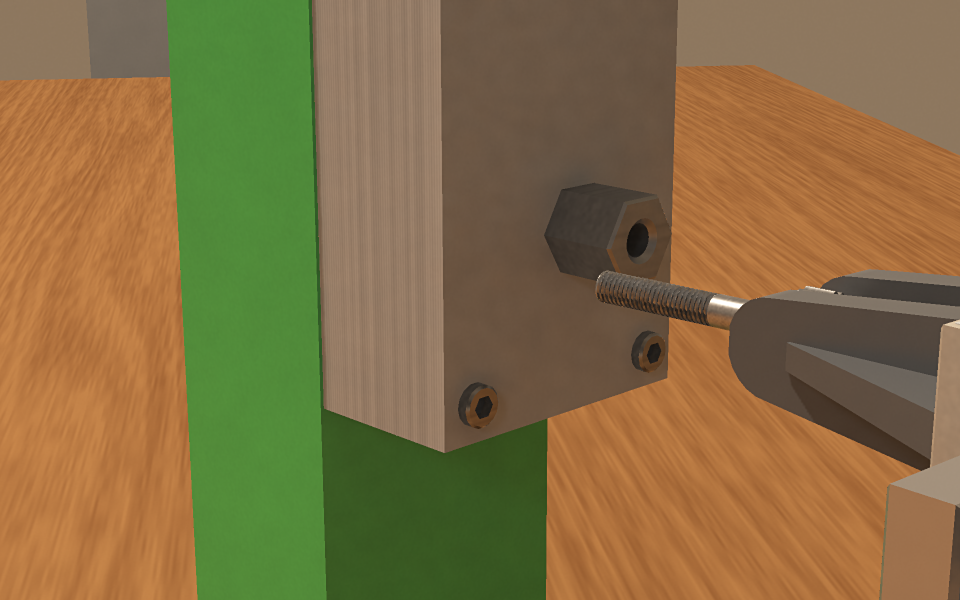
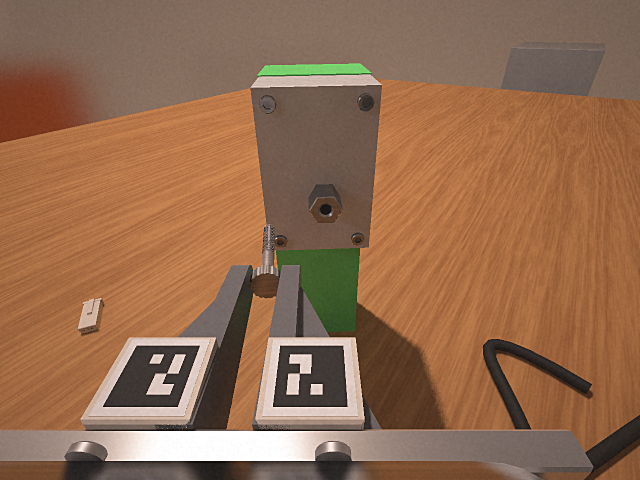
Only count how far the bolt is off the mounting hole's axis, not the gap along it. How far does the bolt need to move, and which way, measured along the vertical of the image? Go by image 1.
7 mm toward the top
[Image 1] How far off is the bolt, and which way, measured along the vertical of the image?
7 mm toward the bottom
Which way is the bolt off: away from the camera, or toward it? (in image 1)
toward
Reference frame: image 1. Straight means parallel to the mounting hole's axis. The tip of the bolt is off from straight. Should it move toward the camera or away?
away
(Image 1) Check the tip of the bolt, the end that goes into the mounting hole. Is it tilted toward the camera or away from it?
Toward the camera
